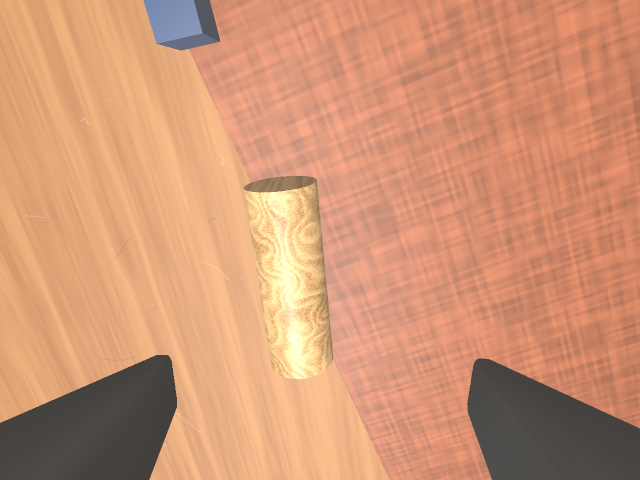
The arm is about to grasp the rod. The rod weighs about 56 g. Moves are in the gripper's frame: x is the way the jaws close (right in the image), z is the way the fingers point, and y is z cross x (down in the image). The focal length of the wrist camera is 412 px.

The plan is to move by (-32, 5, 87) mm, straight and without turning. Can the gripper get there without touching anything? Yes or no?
Yes

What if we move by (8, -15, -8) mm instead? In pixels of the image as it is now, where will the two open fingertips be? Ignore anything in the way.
(190, 353) and (523, 357)

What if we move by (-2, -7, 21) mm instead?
(189, 320) and (446, 323)

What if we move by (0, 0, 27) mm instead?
(201, 328) and (443, 331)

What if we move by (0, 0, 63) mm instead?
(225, 281) and (420, 283)

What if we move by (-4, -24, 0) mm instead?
(148, 304) and (466, 307)

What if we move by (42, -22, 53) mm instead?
(324, 241) and (541, 243)
